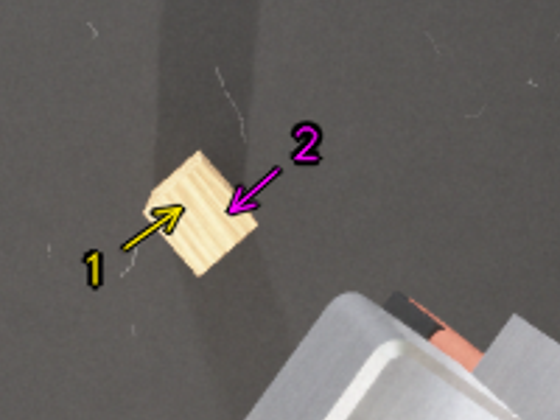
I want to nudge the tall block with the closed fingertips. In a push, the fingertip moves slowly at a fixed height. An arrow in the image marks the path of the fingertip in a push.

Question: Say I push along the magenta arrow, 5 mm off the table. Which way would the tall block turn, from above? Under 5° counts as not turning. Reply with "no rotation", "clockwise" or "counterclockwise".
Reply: clockwise
